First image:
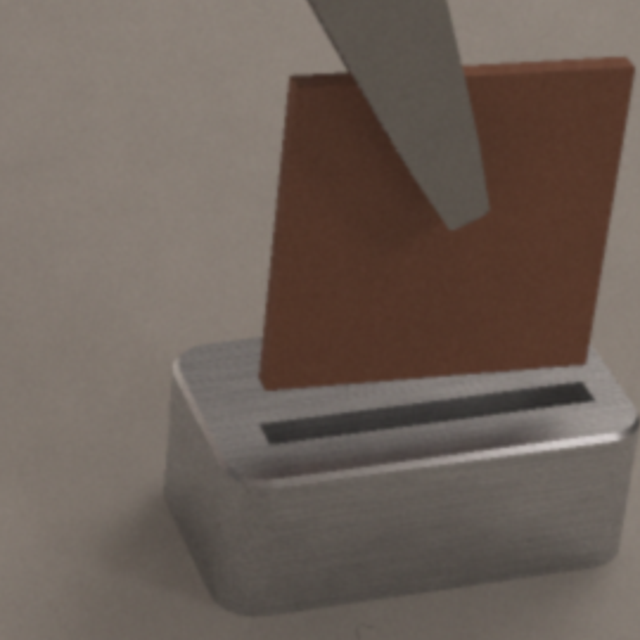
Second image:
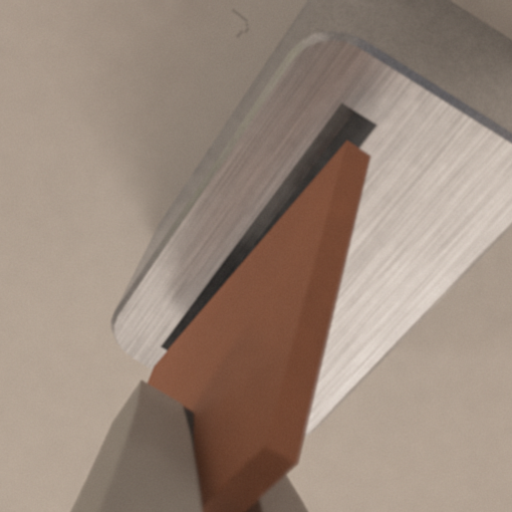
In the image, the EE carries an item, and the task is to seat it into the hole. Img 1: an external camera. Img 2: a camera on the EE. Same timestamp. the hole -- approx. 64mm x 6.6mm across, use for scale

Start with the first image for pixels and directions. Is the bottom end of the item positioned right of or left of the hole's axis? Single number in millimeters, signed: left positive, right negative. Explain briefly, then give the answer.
Leading end at x=423, y=372, hole at x=428, y=412
Gap along the axis ≈ 9.4 mm
Pushed straight in, it lands at x=418, y=414
Its miss has a component of 10.1 px left
Scale that way ≈ 5.46 px/mm
Offset = 10.1 / 5.46 = 1.8 mm
Final answer: +1.8
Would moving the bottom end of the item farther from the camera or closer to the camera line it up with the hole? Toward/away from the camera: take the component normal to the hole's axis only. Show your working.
The first image: leading end at x=423, y=372, hole at x=428, y=412
The second image: leading end at x=251, y=271, hole at x=257, y=247
Let g be the gap along the axis, d the offset away from the first image's camera, and s the offset to the right in the first image
s ≈ -1.8 mm
In the first image it looks 7.1 mm out along the axis: 0.81 g + 0.58 d = 7.1
In the second image it looks 0.4 mm across the axis (right is positive): 0.79 d - 0.61 s = 0.4
Solving: g = 9.4 mm, d = -0.9 mm
Final answer: farther
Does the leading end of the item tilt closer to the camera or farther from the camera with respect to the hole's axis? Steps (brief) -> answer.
If it were straight, the item would be seen about 55° from end-on
It's seen about 58° from end-on
Its back end leans 58 - 55 = 3° farther from the camera, so its leading end points closer to the camera
Final answer: closer
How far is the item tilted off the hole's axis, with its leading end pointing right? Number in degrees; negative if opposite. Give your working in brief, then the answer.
Leading end at x=423, y=372
50 mm back along its center line: x=456, y=131
If it were straight, that would be at x=452, y=137
The difference has a component of 2.4 px right
At about 5.79 px/mm, that's 2.4 / 5.79 = 0.4 mm
Its back end leans asin(0.4 / 50) = 0° that way
Final answer: 0
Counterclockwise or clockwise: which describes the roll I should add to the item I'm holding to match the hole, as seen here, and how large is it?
Counterclockwise, 2°.
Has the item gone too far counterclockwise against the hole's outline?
No
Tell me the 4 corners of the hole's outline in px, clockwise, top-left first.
x=258, y=423, x=582, y=381, x=596, y=401, x=269, y=445
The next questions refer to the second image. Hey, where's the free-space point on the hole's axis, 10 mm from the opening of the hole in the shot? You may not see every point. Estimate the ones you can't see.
x=244, y=281
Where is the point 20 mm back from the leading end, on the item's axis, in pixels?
x=224, y=352
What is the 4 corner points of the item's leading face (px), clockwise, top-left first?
x=347, y=139, x=371, y=155, x=173, y=377, x=154, y=365
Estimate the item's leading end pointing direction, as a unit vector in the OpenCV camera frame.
[0.26, -0.63, 0.73]
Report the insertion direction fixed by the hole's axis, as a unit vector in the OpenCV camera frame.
[0.28, -0.59, 0.75]
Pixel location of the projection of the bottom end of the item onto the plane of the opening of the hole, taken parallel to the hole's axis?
x=263, y=239
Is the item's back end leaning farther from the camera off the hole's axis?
yes
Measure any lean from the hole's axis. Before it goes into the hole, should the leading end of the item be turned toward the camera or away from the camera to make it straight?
away
